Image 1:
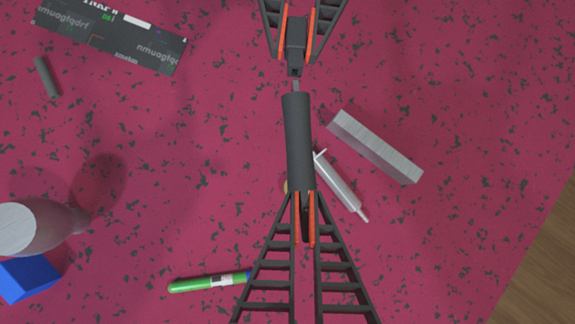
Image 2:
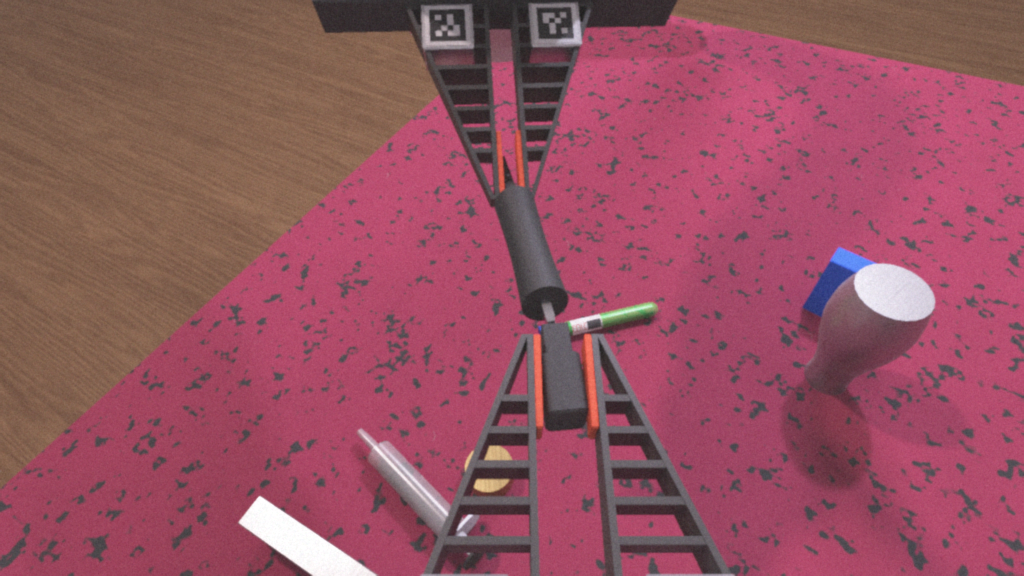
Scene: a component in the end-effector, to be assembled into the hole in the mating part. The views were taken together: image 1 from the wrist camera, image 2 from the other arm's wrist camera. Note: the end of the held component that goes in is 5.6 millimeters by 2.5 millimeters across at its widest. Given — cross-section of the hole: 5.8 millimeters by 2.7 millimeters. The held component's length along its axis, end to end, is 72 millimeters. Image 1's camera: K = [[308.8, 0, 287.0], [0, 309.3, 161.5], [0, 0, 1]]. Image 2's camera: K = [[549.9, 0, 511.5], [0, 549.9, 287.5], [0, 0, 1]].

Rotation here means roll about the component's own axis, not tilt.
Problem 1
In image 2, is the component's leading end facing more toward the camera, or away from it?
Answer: toward
